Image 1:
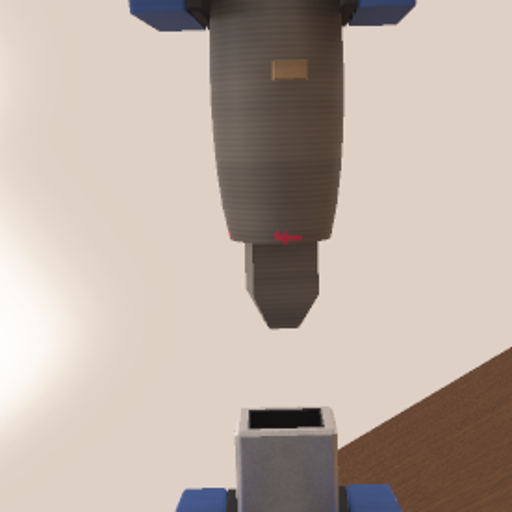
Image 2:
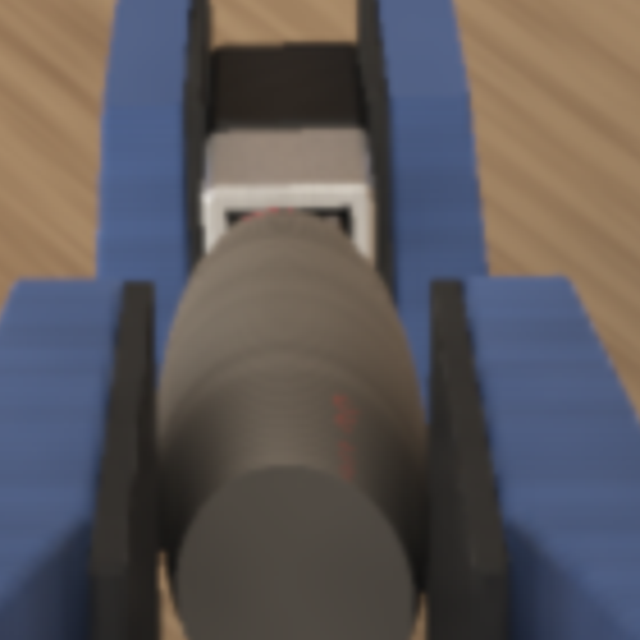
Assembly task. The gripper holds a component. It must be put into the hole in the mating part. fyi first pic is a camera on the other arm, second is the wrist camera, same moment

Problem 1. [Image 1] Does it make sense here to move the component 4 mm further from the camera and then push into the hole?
No. That move goes the wrong way. Turn the component 8 deg clockwise, as seen from its tail end. Shift the component 4 mm nearer to the camera. Then slide it straight in.
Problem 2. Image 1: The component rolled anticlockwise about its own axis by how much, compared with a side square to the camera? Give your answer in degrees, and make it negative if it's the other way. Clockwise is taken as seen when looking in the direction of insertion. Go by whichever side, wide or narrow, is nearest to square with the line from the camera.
8
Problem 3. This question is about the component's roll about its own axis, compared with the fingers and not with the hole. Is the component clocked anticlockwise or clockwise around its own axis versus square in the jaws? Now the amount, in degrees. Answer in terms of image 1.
10 deg anticlockwise
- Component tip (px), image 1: (282, 325)
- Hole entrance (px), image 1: (285, 418)
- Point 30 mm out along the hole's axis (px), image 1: (278, 108)
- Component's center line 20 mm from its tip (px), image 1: (277, 123)
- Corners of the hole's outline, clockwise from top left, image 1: (250, 410), (319, 408), (322, 426), (249, 428)
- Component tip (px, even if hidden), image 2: (288, 256)
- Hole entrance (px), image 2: (290, 267)
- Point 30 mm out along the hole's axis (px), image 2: (296, 503)
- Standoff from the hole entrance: 9 mm
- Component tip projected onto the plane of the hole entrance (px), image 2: (287, 200)
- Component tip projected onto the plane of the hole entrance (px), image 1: (284, 407)
